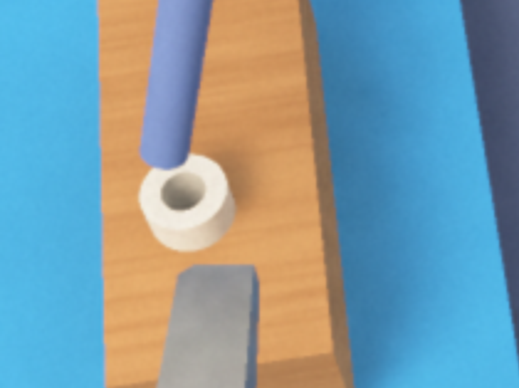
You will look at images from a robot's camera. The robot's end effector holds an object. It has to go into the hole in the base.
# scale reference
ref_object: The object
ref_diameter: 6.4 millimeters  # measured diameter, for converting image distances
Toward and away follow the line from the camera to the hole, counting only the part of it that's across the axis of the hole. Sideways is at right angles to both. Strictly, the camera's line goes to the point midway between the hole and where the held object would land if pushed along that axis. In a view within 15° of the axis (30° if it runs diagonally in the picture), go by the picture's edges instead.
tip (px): [164, 152]
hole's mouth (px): [183, 191]
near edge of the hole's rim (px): [190, 209]
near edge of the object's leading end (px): [172, 169]
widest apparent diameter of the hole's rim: 47 px
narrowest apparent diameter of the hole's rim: 38 px
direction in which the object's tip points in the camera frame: [-0.24, 0.66, 0.72]
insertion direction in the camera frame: [0.07, 0.51, 0.86]
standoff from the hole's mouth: 24.9 mm
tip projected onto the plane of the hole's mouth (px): [206, 247]
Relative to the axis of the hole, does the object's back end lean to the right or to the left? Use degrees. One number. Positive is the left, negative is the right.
-21
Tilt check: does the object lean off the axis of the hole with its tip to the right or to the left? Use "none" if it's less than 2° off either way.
left
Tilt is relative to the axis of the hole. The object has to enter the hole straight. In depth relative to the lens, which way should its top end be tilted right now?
Toward the lens
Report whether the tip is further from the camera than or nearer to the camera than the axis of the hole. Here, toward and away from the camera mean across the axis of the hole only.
nearer
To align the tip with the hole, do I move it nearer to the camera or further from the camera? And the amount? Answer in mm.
further, 10.5 mm
